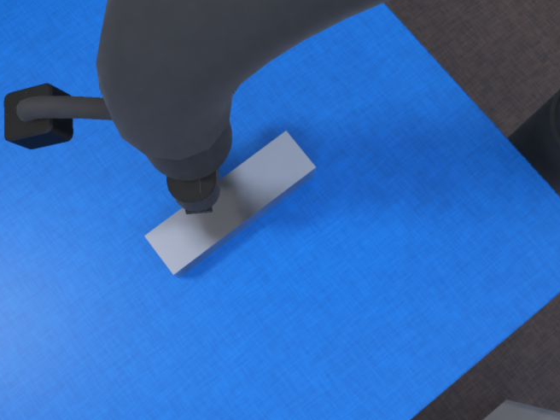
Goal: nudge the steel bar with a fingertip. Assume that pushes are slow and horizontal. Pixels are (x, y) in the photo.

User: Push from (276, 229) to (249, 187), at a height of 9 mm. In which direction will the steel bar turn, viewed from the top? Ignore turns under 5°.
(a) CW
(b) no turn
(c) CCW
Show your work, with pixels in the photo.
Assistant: In the photo, it goes mostly up.
The center of mass is at (232, 204).
The push's line passes right of the center of mass.
Pushing up, right of the center of mass, turns it counterclockwise.
Answer: c
